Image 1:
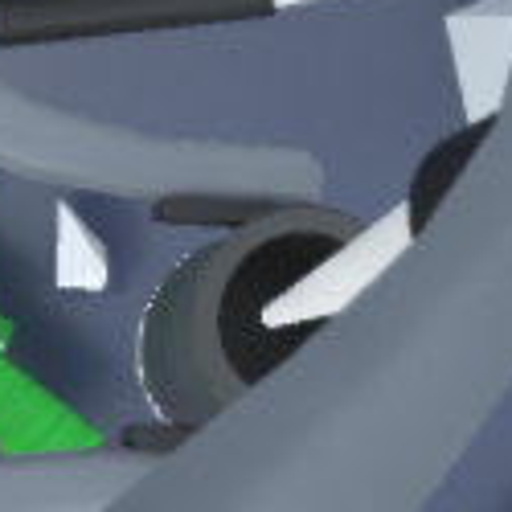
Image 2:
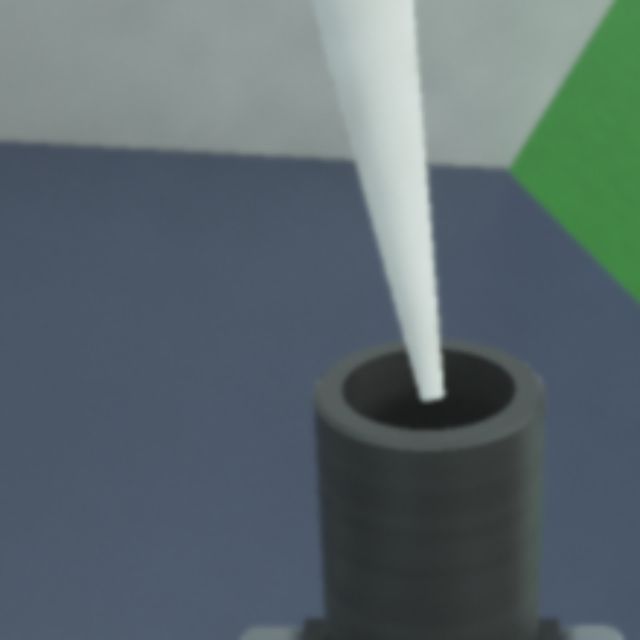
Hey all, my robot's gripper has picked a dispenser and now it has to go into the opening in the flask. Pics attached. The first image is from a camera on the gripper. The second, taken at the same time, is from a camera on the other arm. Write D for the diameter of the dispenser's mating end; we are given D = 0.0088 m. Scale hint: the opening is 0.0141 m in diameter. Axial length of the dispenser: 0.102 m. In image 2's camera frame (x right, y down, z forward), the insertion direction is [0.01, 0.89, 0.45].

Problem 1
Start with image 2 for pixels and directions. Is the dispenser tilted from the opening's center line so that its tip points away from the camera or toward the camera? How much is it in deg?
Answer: Toward, 19 degrees
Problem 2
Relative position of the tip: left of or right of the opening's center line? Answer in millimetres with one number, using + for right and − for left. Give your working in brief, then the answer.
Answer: Tip at (432, 397), opening at (428, 387)
Gap along the axis ≈ 0.5 mm
Pushed straight in, it lands at (432, 402)
Its miss has a component of 3.4 px right
Scale that way ≈ 12.52 px/mm
Offset = 3.4 / 12.52 = 0.3 mm
=> 0.3
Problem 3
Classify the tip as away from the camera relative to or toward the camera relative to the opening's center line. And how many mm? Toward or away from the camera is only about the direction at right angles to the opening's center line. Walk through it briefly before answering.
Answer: Tip at (432, 397), opening at (428, 387)
Gap along the axis ≈ 0.5 mm
Pushed straight in, it lands at (432, 402)
Its miss has a component of 15.0 px toward the camera
Scale that way ≈ 5.95 px/mm
Offset = 15.0 / 5.95 = 2.5 mm
=> Toward, 2.5 mm
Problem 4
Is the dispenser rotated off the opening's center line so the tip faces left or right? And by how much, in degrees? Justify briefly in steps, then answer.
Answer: Tip at (432, 397)
20 mm back along its center line: (388, 145)
If it were straight, that would be at (430, 156)
The difference has a component of 42.9 px left
At about 13.33 px/mm, that's 42.9 / 13.33 = 3.2 mm
Its rear end leans asin(3.2 / 20) = 9° that way, so its tip points right
=> Right, 9 degrees
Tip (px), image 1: (270, 316)
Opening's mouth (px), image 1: (299, 314)
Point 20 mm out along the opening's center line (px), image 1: (323, 303)
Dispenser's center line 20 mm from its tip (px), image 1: (374, 267)
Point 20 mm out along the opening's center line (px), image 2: (426, 150)
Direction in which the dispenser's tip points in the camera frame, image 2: [0.17, 0.98, 0.14]
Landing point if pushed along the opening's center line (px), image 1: (270, 316)
